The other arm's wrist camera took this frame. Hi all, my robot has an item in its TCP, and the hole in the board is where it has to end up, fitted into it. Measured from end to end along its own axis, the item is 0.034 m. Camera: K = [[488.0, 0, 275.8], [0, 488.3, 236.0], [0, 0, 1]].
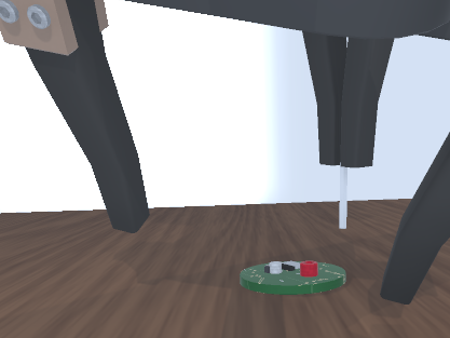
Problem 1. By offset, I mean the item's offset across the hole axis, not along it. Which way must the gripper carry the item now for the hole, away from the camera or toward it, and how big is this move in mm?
Toward the camera, 11.6 mm.
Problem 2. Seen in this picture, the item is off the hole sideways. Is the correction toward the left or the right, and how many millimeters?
Toward the left, 14.1 mm
